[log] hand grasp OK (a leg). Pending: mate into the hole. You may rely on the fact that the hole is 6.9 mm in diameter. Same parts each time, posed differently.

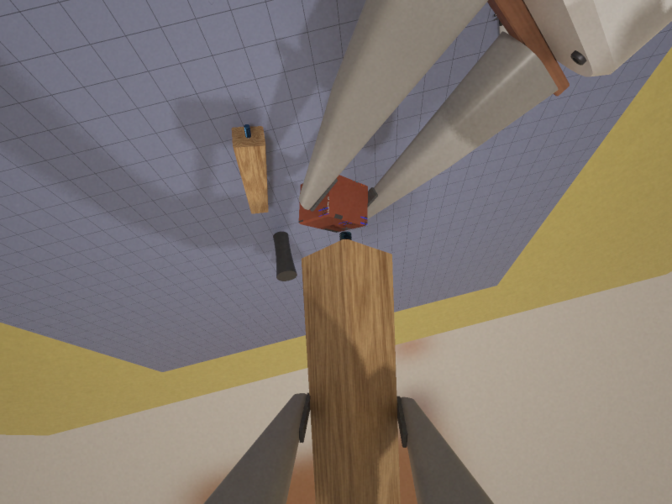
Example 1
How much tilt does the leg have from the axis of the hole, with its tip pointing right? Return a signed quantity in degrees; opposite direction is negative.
-3.4
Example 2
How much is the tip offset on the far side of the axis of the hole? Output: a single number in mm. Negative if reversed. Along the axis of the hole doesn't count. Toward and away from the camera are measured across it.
1.0
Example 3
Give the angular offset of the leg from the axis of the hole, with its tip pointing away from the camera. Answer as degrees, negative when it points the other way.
11.3
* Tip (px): (345, 233)
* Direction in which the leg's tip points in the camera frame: [-0.03, -0.93, 0.37]

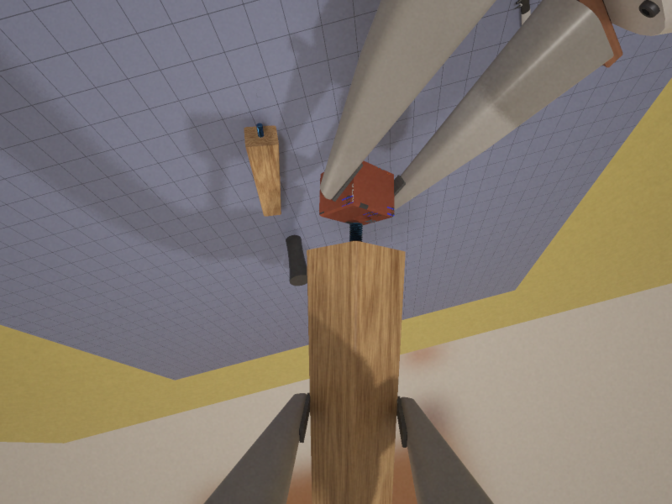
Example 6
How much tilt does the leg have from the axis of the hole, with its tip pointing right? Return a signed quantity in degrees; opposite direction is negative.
0.4
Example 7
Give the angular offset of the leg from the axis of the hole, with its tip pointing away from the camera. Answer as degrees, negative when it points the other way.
-1.2
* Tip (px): (356, 224)
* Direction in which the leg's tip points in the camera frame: [0.02, -0.98, 0.18]

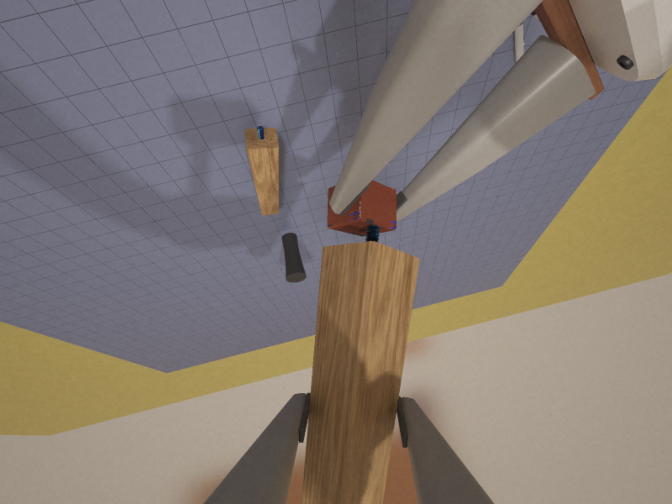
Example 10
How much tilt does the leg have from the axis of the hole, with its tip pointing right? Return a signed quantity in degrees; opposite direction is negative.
6.1
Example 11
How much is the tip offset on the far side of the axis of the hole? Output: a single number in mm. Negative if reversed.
-9.8
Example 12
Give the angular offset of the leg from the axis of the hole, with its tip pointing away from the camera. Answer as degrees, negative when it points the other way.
2.5
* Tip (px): (373, 226)
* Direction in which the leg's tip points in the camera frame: [0.13, -0.97, 0.21]

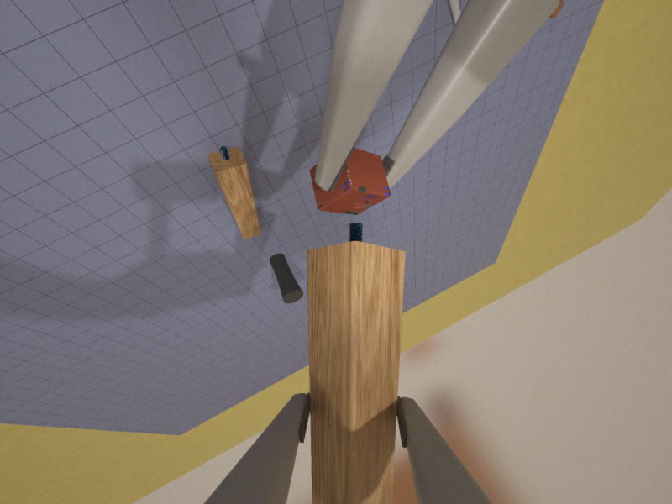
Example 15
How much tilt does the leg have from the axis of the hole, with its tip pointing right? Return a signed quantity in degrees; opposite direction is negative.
13.8
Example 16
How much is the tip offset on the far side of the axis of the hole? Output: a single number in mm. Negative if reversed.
0.9
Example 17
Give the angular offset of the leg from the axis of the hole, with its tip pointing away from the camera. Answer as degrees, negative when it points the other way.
-1.7
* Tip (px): (356, 224)
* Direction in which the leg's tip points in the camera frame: [0.02, -0.98, 0.18]

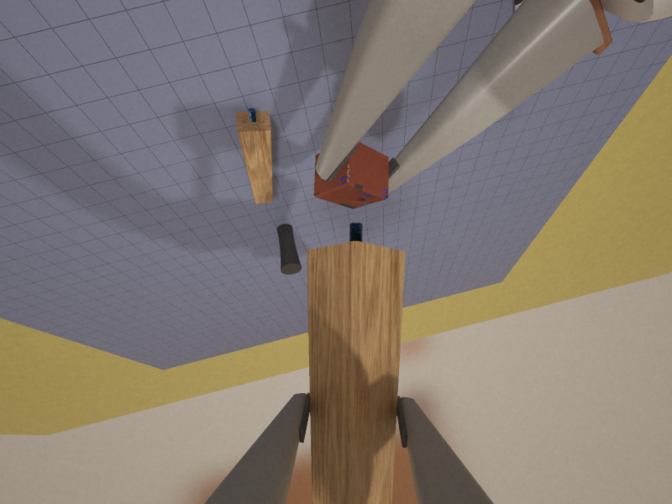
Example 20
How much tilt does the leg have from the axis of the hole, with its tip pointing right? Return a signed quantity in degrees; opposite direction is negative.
0.0
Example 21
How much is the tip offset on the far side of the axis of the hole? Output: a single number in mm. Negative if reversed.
0.0
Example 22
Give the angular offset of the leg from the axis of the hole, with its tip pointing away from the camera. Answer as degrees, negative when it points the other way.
0.0
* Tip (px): (356, 224)
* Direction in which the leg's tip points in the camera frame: [0.02, -0.98, 0.18]

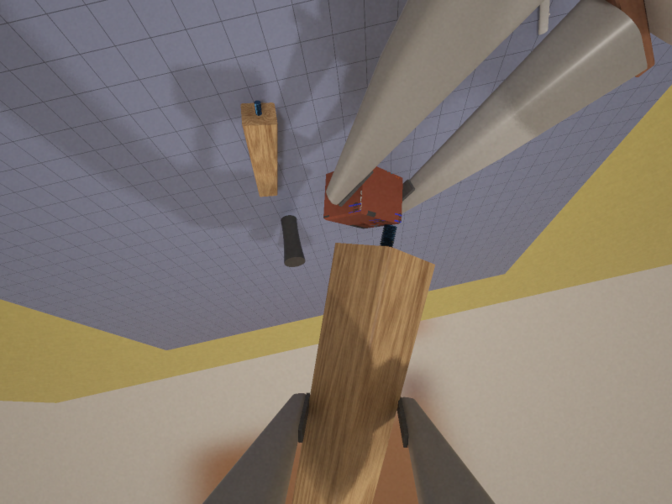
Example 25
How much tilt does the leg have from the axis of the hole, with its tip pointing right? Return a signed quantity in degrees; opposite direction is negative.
9.9
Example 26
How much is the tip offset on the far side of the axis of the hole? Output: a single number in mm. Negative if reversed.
1.1
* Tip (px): (390, 226)
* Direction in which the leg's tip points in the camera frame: [0.22, -0.97, 0.11]

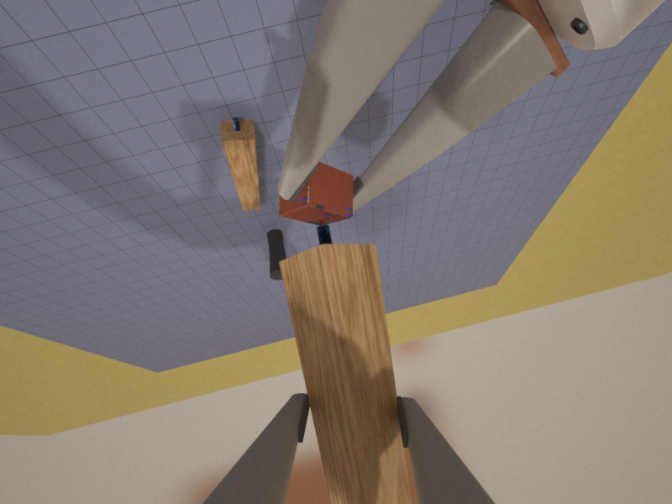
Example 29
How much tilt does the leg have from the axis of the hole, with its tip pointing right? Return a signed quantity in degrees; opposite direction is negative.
-11.6
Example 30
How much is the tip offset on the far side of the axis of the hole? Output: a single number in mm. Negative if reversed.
-2.8
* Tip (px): (322, 226)
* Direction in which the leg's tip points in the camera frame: [-0.18, -0.97, 0.17]

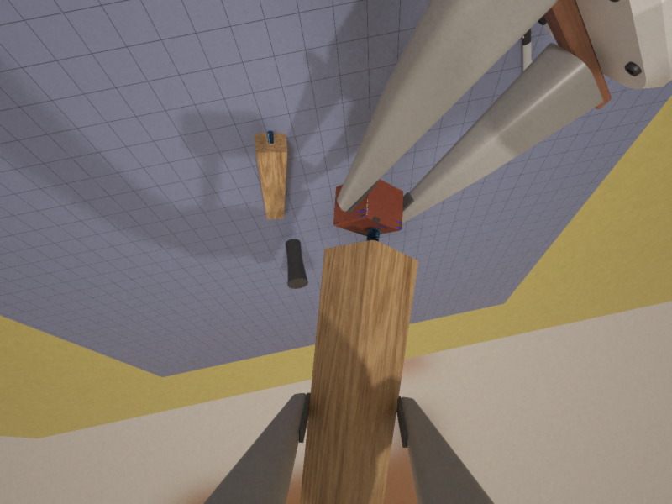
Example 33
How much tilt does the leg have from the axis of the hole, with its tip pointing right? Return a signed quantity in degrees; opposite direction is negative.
4.0
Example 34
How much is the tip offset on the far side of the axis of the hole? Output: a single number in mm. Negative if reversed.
-5.2
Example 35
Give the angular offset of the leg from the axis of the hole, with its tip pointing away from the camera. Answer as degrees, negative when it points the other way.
4.4
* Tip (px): (373, 230)
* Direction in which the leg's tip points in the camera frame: [0.14, -0.95, 0.28]
